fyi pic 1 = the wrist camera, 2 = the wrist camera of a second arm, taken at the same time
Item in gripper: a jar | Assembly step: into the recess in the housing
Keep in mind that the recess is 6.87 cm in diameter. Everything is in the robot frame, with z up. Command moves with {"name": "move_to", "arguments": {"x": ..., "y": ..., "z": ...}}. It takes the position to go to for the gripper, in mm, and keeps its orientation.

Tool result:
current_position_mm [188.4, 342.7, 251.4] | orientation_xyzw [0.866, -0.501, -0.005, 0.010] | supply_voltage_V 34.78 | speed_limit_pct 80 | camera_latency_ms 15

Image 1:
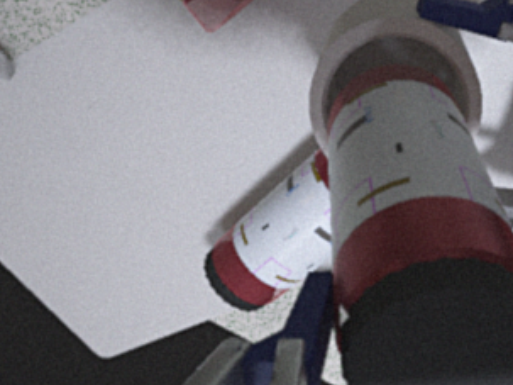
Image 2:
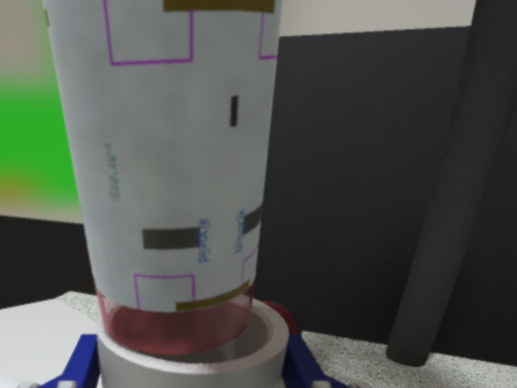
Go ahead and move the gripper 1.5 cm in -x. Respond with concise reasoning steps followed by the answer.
Now at [188.4, 342.7, 251.4]
Move by [-15.0, 0.0, 0.0]
x: 188.4 - 15.0 = 173.4
y: 342.7 + 0.0 = 342.7
z: 251.4 + 0.0 = 251.4
Final answer: {"name": "move_to", "arguments": {"x": 173.4, "y": 342.7, "z": 251.4}}

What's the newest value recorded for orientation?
[0.866, -0.501, -0.005, 0.010]
